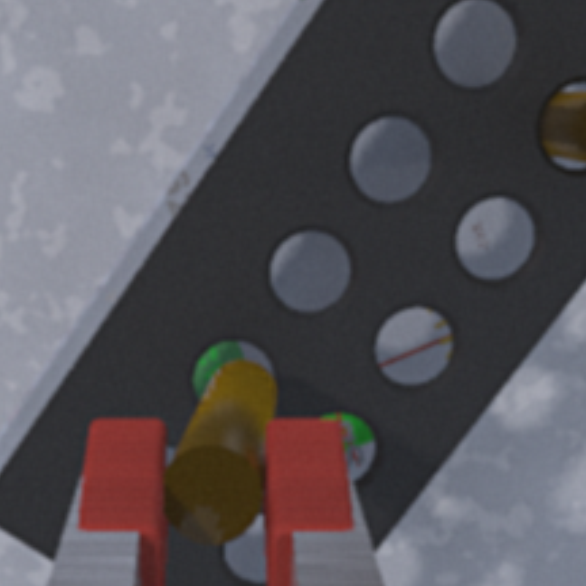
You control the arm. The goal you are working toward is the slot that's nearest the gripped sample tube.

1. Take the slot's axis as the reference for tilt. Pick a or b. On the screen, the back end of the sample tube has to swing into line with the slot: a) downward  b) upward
a

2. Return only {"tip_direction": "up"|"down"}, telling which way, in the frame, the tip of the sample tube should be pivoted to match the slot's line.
{"tip_direction": "up"}

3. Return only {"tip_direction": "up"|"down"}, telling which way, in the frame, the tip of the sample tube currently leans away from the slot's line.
{"tip_direction": "down"}

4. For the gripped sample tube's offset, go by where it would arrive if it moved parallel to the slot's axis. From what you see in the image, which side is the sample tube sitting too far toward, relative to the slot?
The right

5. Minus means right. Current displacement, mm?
-0.7 mm

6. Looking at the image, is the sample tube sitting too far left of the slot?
No

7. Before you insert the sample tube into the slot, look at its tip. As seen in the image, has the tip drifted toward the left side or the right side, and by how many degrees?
The right side, 7 degrees

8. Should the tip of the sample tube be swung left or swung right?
It should be swung left.
